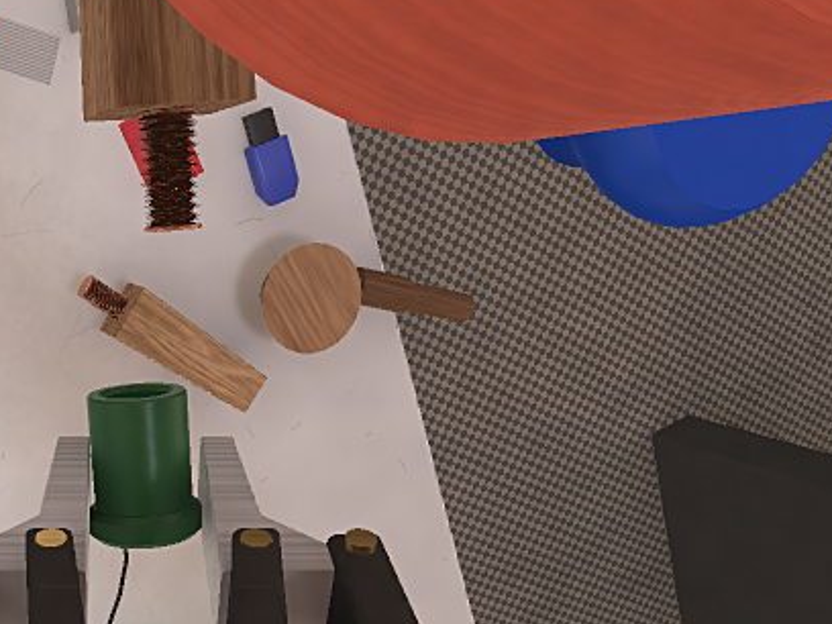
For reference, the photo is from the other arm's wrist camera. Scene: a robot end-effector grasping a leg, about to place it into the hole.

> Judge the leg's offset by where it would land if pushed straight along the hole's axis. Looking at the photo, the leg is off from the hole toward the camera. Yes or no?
No
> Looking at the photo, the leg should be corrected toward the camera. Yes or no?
Yes
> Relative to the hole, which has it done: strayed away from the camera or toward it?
away
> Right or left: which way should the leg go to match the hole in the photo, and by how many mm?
Left, 7.8 mm
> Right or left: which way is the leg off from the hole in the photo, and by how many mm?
Right, 7.8 mm
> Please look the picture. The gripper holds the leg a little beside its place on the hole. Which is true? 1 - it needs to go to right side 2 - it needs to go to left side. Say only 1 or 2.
2
